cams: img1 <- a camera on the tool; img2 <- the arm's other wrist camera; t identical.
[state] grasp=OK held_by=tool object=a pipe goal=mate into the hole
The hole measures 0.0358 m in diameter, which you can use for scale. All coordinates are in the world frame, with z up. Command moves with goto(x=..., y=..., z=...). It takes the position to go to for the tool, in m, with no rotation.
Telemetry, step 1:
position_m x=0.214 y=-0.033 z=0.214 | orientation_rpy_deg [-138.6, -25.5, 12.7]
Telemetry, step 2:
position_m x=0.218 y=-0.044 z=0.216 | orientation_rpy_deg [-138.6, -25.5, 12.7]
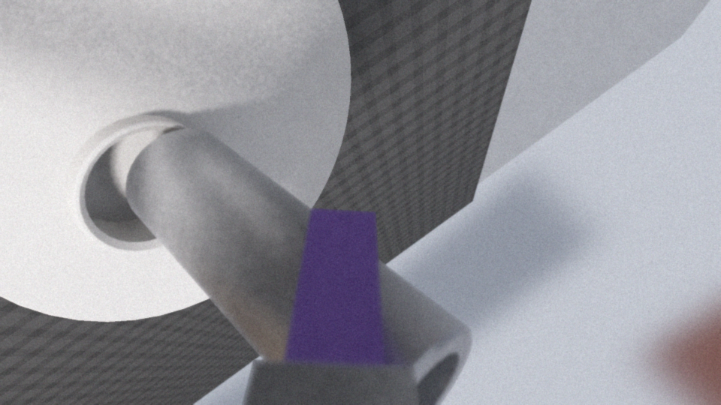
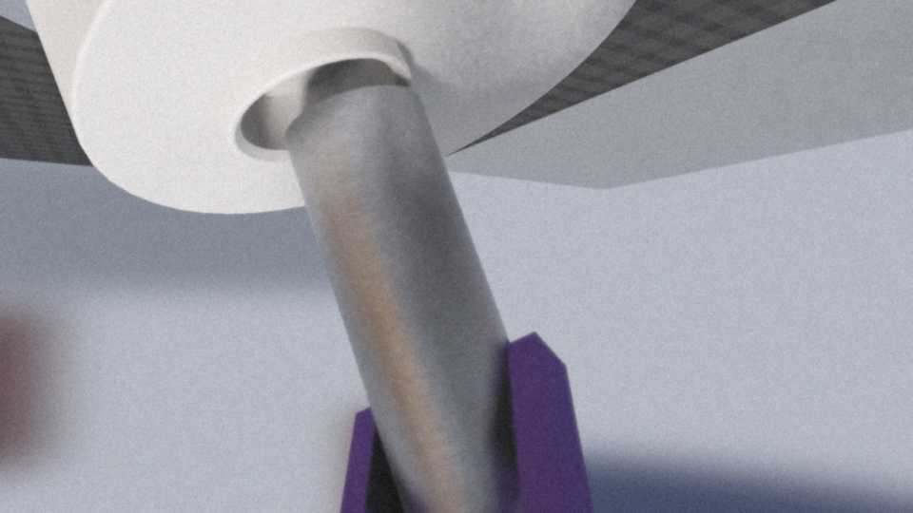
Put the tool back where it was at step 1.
goto(x=0.214, y=-0.033, z=0.214)

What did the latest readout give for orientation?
[-138.6, -25.5, 12.7]
